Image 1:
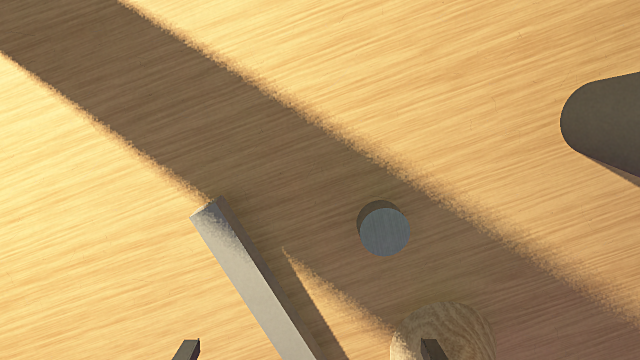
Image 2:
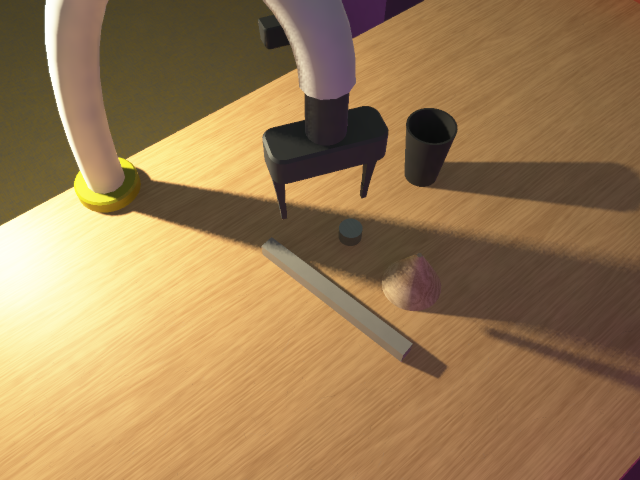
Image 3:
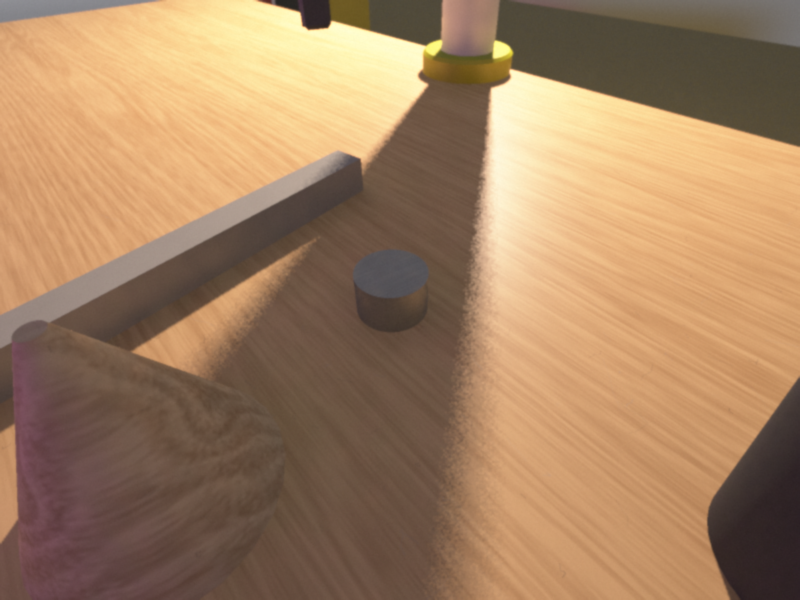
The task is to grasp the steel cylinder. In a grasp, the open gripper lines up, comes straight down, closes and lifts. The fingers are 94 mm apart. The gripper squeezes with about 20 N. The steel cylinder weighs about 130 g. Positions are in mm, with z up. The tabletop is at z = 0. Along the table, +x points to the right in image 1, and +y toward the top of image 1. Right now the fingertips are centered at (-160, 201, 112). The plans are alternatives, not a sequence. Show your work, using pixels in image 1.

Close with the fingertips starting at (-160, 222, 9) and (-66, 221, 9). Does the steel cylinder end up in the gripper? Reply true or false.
Open fingertips: (311, 223) and (453, 224)
Their height above the table: 9 mm
Way in: clear.
The fingers overlap it by 11 mm from their tips.
Width at the pads: 31 mm
Once gripped, the pads press on it head-on.
Weight: about 130 g
Center of mass: (382, 227), 2 mm horizontally from the middle of where it's gripped
The pads can hold that.
Answer: true

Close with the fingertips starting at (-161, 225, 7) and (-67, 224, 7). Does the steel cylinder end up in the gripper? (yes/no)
Open fingertips: (310, 219) and (452, 220)
Their height above the table: 7 mm
Way in: clear.
The fingers overlap it by 13 mm from their tips.
Width at the pads: 31 mm
Once gripped, the pads press on it about 5° from head-on.
Weight: about 130 g
Center of mass: (382, 227), 4 mm horizontally from the middle of where it's gripped
The pads can hold that.
Answer: yes
